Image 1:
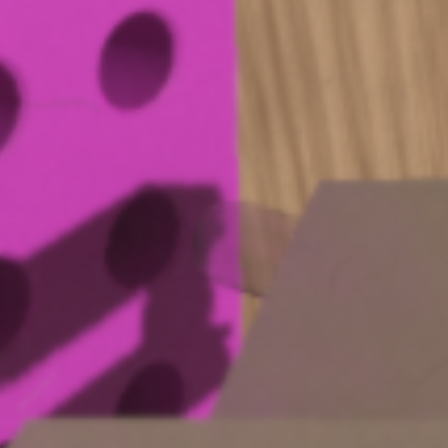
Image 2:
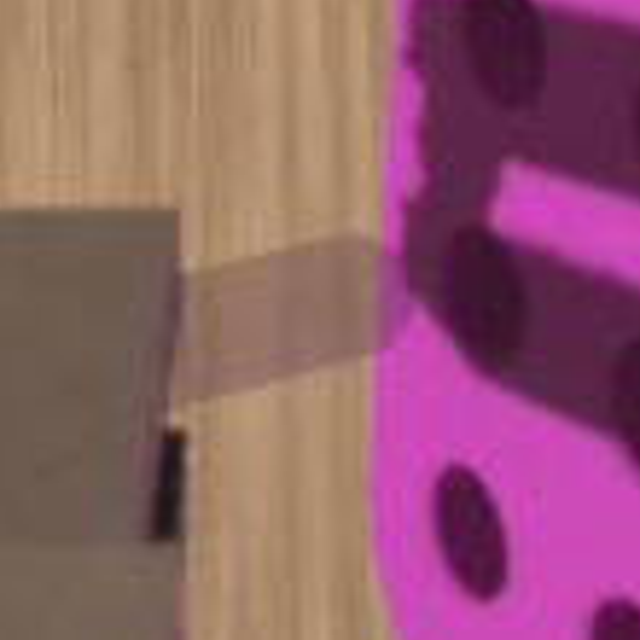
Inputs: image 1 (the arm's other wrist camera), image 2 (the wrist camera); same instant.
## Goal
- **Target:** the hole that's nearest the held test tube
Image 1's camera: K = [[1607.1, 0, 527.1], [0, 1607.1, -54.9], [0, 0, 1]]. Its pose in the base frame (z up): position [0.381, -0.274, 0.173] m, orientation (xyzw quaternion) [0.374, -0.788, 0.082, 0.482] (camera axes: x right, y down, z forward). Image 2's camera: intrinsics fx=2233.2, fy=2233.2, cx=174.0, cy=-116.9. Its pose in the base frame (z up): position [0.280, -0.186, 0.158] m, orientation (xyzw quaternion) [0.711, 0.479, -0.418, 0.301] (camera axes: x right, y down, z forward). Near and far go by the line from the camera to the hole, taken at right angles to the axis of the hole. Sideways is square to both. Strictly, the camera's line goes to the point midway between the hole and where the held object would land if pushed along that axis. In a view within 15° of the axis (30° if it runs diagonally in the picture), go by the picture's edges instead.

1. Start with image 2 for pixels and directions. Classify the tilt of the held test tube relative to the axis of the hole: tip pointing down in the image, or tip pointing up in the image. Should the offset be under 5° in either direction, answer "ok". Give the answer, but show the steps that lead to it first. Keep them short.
Tip at (401, 282)
10 mm back along its center line: (274, 316)
If it were straight, that would be at (274, 310)
The difference has a component of 6.0 px down in the image
At about 15.46 px/mm, that's 6.0 / 15.46 = 0.4 mm
Its back end leans asin(0.4 / 10) = 2° that way, so its tip points up in the image
Answer: ok
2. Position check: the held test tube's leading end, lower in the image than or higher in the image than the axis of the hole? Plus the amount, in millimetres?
1.9 mm higher
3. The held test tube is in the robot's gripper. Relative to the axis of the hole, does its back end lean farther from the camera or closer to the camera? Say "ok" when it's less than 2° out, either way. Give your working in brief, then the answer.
Tip at (401, 282)
10 mm back along its center line: (274, 316)
If it were straight, that would be at (274, 310)
The difference has a component of 1.4 px farther from the camera
At about 7.0 px/mm, that's 1.4 / 7.0 = 0.2 mm
Its back end leans asin(0.2 / 10) = 1° that way, so its tip points closer to the camera
Answer: ok
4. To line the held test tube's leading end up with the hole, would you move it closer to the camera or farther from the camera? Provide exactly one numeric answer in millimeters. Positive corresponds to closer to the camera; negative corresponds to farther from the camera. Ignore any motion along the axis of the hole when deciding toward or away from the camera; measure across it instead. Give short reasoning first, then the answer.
Image 2: tip at (401, 282), hole at (480, 294)
Image 1: tip at (205, 234), hole at (147, 241)
Let g be the gap along the axis, d the offset away from image 2's camera, and s the offset downward in image 2
s ≈ -1.9 mm
In image 2 it looks 5.0 mm out along the axis: 0.84 g + 0.54 d = 5.0
In image 1 it looks -2.5 mm across the axis (down is positive): -0.9 d - 0.43 s = -2.5
Solving: g = 3.6 mm, d = 3.7 mm
Answer: 3.7
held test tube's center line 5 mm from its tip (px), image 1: (243, 245)
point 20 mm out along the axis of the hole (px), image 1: (304, 300)
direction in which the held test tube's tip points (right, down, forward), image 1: [-0.82, -0.12, 0.55]
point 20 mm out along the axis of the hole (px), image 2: (218, 353)
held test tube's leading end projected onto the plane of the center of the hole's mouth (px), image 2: (445, 273)
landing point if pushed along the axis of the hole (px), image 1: (179, 225)
